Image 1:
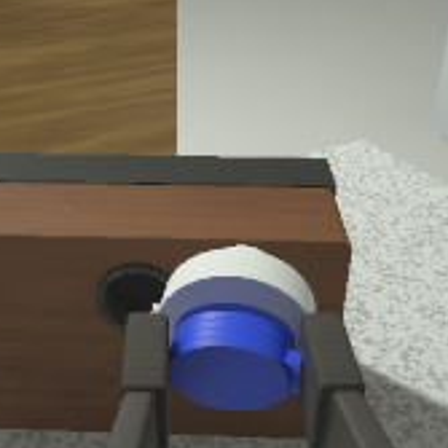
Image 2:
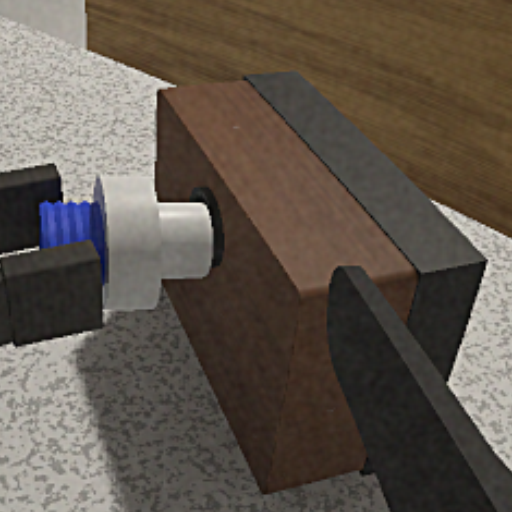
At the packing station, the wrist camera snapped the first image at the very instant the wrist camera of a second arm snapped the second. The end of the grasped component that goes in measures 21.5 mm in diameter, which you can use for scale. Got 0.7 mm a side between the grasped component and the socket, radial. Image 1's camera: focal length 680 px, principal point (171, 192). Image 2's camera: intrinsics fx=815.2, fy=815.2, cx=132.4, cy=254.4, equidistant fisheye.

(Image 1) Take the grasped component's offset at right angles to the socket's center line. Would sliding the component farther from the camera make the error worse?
No
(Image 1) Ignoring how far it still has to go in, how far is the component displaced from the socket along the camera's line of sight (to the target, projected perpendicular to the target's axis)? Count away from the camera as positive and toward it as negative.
-21 mm
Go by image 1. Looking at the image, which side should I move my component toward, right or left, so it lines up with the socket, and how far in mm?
Left, 32 mm
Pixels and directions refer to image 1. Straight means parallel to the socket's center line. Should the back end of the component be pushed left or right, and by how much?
Right, 7.1°
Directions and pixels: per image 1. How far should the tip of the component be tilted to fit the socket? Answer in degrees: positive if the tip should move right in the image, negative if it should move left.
-7.1°
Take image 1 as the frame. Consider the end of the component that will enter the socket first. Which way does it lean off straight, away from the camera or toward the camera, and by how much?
Away from the camera, 3.3°
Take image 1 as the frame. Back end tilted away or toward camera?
toward
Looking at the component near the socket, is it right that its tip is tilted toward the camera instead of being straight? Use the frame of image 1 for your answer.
No
